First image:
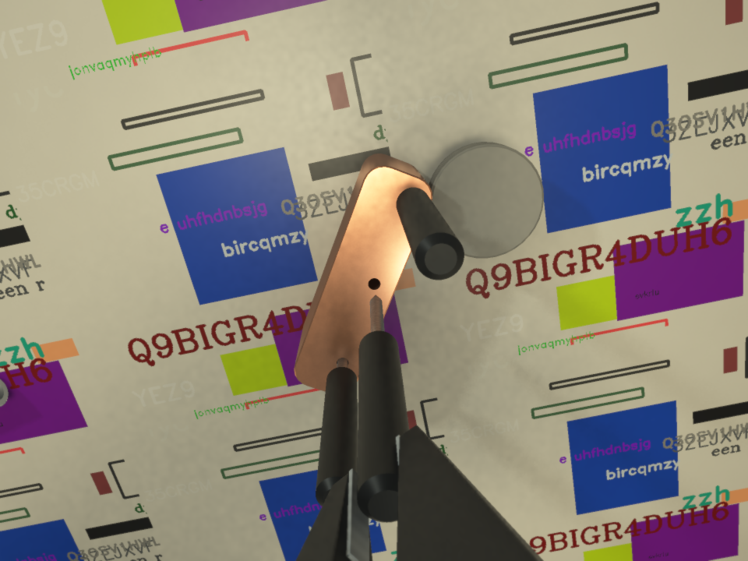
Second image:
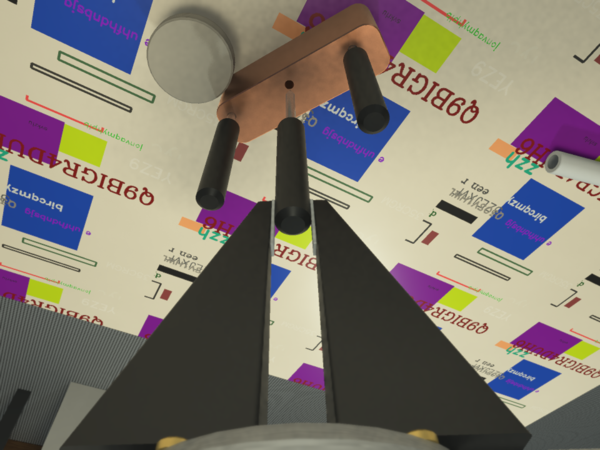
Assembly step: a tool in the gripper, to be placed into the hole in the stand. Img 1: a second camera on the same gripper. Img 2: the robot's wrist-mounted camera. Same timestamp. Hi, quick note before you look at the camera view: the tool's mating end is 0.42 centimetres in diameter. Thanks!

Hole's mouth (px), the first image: [374, 284]
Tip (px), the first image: [375, 295]
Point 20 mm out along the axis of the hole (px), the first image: [376, 303]
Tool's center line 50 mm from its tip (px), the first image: [379, 364]
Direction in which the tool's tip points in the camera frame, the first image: [-0.02, -0.34, 0.94]
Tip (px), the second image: [290, 90]
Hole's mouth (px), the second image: [289, 84]
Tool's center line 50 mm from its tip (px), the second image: [291, 140]
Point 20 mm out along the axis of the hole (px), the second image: [288, 101]
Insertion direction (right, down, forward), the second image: [0.00, -0.63, 0.77]
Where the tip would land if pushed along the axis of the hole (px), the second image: [290, 82]
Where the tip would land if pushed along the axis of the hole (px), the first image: [374, 286]

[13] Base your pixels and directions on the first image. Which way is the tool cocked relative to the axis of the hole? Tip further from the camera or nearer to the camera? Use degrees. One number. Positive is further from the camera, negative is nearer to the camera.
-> -1

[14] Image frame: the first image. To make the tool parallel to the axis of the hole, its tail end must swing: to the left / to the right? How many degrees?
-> Right, 1 degree

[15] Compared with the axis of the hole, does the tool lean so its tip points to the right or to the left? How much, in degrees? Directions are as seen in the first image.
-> Right, 1 degree

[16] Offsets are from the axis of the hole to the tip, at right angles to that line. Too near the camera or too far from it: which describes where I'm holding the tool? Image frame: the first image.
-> Too far from it.

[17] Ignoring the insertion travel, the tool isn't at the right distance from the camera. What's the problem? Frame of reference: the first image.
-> It's too far from the camera.

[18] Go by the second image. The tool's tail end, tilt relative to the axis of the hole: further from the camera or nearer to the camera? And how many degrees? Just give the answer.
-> 0 degrees
